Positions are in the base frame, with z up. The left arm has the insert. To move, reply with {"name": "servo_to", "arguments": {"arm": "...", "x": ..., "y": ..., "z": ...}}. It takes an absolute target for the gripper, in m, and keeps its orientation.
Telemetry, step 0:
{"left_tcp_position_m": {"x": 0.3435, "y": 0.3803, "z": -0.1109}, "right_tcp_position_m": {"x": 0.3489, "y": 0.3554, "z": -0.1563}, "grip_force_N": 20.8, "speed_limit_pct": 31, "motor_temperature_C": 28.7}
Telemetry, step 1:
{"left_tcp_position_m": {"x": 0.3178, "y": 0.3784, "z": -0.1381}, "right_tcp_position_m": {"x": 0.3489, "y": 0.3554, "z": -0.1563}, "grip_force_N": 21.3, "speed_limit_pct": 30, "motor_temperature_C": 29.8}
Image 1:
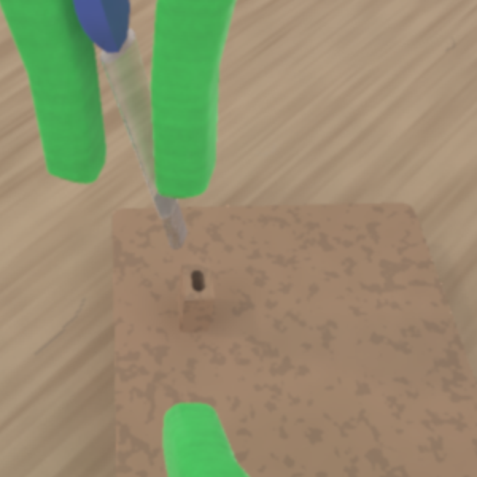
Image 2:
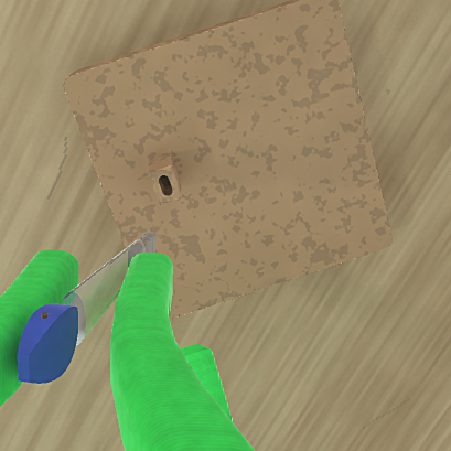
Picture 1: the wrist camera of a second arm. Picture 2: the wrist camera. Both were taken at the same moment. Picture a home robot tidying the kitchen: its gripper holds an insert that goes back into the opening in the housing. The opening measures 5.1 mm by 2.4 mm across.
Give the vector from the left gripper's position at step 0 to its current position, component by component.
{"x": -0.0257, "y": -0.0019, "z": -0.0272}
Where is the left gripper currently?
{"x": 0.3178, "y": 0.3784, "z": -0.1381}
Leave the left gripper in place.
{"name": "servo_to", "arguments": {"arm": "left", "x": 0.3178, "y": 0.3784, "z": -0.1381}}
